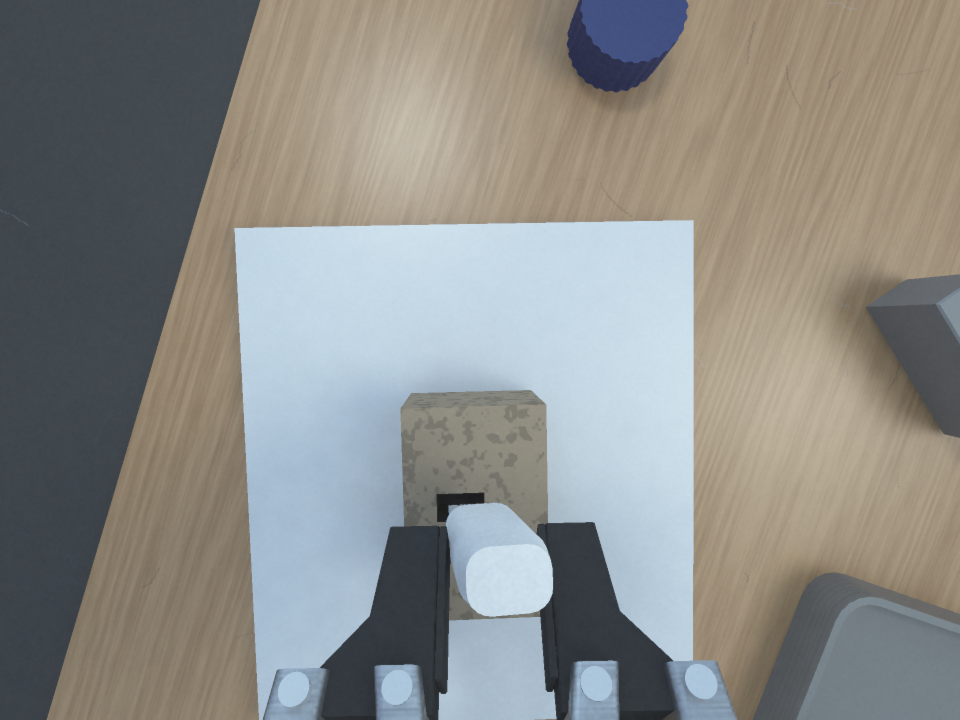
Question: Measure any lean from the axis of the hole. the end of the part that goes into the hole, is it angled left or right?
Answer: left

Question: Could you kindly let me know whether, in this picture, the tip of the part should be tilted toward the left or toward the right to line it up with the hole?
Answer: The tip should be tilted toward the right.

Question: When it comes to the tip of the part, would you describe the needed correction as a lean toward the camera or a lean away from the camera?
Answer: Toward

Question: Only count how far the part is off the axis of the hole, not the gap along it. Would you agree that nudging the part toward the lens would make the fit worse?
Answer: Yes

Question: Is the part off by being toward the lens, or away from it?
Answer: Toward the lens, 1.4 mm.

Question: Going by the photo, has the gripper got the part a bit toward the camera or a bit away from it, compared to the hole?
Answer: A bit toward the camera, 1.4 mm.

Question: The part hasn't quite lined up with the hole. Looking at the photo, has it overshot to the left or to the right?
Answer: It has overshot to the right.

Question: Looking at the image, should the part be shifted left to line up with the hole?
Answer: Yes
